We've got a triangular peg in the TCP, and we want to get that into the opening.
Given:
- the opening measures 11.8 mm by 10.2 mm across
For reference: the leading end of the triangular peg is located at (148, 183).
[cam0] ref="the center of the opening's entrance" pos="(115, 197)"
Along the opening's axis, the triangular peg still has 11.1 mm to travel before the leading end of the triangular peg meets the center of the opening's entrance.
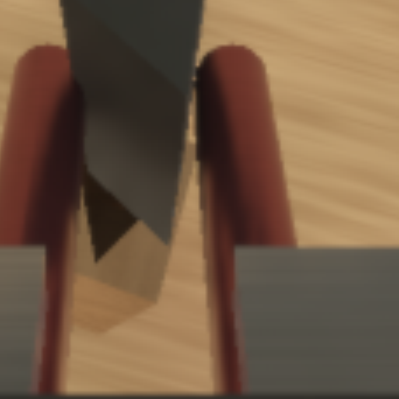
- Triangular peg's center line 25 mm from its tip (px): (149, 125)
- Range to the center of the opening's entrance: 15.1 cm
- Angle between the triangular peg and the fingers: 45 deg
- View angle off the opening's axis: 12 deg
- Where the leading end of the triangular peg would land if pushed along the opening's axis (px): (131, 201)
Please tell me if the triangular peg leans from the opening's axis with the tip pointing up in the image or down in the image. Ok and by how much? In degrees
Down, 1 deg
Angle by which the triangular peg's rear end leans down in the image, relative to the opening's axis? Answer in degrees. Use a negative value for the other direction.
-1
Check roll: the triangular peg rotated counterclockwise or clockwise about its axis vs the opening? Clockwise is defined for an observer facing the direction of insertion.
Counterclockwise
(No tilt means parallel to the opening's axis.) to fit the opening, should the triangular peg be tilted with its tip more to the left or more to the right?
left
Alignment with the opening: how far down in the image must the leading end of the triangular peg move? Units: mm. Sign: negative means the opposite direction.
-0.3
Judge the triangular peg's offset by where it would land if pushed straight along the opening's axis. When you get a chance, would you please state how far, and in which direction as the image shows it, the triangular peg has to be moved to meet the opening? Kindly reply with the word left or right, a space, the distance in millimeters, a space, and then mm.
left 1.8 mm
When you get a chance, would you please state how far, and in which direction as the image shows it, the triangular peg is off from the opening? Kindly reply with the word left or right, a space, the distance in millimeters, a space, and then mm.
right 1.8 mm
